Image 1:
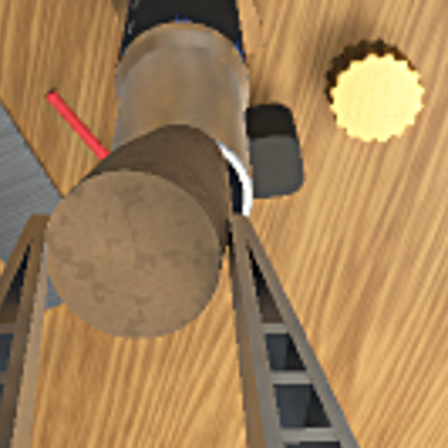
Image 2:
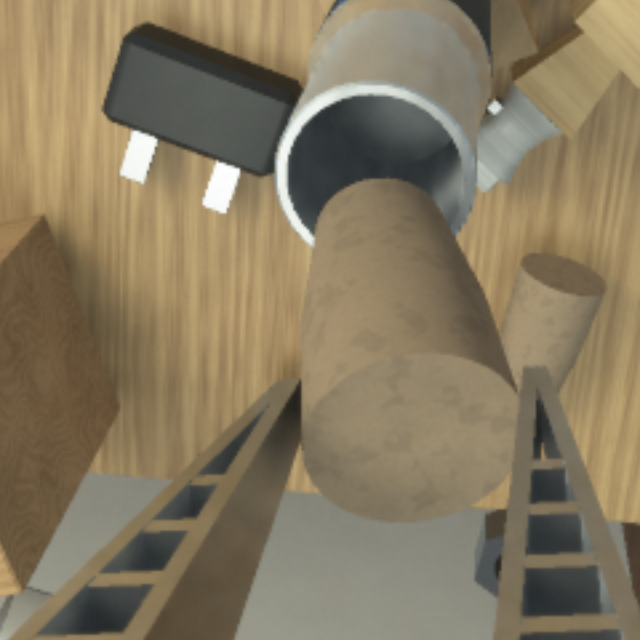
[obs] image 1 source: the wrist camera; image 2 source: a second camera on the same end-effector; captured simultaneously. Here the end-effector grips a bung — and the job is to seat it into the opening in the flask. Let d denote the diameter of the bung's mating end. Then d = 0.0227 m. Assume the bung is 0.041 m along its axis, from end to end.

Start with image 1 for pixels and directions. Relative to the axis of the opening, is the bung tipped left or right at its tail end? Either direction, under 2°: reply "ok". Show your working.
Tip at (179, 172)
30 mm back along its center line: (146, 230)
If it were straight, that would be at (176, 269)
The difference has a component of 30.4 px left
At about 6.93 px/mm, that's 30.4 / 6.93 = 4.4 mm
Its tail end leans asin(4.4 / 30) = 8° that way, so its tip points right
So: left

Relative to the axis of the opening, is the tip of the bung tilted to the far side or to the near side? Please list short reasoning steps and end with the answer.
Tip at (179, 172)
30 mm back along its center line: (146, 230)
If it were straight, that would be at (176, 269)
The difference has a component of 34.9 px to the near side
At about 5.79 px/mm, that's 34.9 / 5.79 = 6.0 mm
Its tail end leans asin(6.0 / 30) = 12° that way, so its tip points to the far side
So: far side

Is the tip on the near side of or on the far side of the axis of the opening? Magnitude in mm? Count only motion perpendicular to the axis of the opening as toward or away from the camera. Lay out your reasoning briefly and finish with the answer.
Image 1: tip at (179, 172), opening at (178, 198)
Image 2: tip at (380, 233), opening at (375, 180)
Let g be the gap along the axis, d the offset away from image 1's camera, and s the offset to the right in image 1
s ≈ -0.1 mm
In image 1 it looks -4.7 mm out along the axis: 0.5 g + 0.87 d = -4.7
In image 2 it looks 6.7 mm out along the axis: 0.35 g - 0.88 d + 0.31 s = 6.7
Solving: g = 2.3 mm, d = -6.7 mm
So: near side, 6.7 mm
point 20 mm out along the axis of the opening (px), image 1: (176, 261)
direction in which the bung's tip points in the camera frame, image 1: [0.20, -0.24, 0.95]
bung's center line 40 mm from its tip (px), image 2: (415, 437)
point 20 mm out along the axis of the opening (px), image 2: (361, 238)
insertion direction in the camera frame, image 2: [-0.02, -0.40, 0.92]
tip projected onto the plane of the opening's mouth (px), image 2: (381, 227)
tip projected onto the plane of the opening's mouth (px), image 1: (179, 165)
